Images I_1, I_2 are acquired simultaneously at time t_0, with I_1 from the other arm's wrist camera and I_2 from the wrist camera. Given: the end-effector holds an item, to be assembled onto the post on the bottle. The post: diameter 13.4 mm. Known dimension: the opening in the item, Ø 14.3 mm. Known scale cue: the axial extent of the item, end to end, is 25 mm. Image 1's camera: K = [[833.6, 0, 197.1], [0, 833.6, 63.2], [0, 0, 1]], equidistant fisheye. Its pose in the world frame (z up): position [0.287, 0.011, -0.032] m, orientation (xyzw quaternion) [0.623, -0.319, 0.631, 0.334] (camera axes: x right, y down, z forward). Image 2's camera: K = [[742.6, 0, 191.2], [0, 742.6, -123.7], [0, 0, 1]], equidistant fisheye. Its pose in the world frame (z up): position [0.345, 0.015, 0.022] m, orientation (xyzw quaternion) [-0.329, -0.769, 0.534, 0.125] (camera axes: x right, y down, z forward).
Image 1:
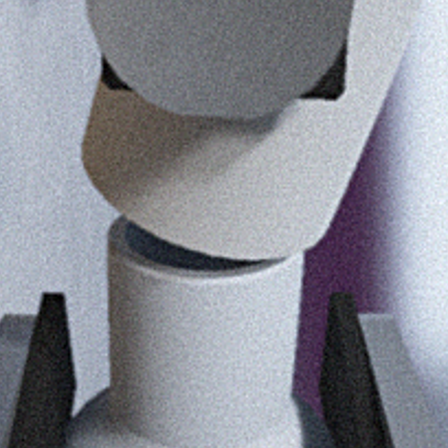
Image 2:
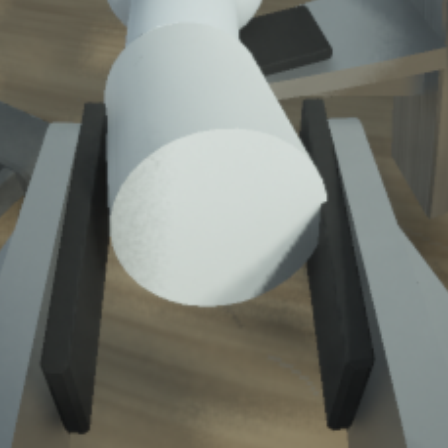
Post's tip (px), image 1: [205, 232]
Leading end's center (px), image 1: [206, 178]
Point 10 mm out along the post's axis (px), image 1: [209, 91]
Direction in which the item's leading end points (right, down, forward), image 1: [-0.28, 0.88, 0.40]
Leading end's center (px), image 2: [183, 95]
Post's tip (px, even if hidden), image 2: [182, 72]
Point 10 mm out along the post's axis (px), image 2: [180, 132]
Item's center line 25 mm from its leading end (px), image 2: [220, 222]
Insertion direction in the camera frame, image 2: [0.00, -0.40, 0.92]
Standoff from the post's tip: 4 mm
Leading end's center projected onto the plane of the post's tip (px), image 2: [184, 72]
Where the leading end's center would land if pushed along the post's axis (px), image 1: [205, 234]

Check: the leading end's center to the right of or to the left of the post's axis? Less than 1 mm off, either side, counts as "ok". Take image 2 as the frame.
ok

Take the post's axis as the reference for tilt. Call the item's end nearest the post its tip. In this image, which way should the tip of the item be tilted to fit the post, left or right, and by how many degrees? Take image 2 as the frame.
Right, 6.9 degrees

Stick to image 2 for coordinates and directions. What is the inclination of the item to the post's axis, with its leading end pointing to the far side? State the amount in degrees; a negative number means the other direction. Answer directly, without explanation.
16.4

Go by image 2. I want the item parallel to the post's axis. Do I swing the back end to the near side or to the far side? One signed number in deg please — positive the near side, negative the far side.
-16.4

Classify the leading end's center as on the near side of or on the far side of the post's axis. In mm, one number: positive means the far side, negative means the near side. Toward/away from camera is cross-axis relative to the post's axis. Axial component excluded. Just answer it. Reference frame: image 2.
0
